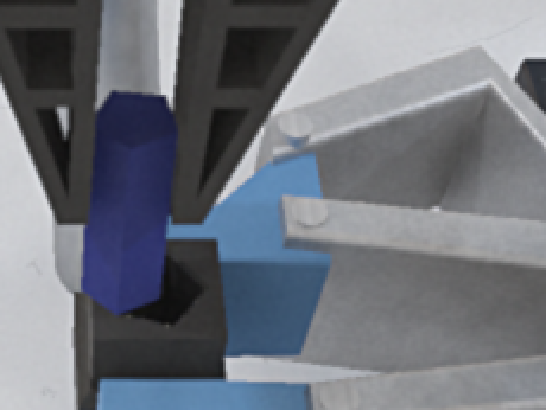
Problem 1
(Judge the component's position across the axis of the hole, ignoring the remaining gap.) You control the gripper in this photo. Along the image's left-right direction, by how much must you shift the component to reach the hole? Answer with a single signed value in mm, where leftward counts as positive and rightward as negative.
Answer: -4.2 mm

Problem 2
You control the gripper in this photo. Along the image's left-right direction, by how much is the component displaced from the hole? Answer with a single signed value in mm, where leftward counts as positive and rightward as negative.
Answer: +4.2 mm

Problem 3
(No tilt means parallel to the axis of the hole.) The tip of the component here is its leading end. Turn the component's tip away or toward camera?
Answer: away

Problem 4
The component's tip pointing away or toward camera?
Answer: toward

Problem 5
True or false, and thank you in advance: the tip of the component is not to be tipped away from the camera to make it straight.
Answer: False

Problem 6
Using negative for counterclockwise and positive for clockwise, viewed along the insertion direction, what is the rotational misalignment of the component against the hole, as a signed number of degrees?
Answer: +27°

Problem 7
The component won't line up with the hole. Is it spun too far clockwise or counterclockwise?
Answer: It's spun 27° too far clockwise.

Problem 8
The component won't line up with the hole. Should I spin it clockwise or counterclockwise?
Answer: Spin it 27° counterclockwise.
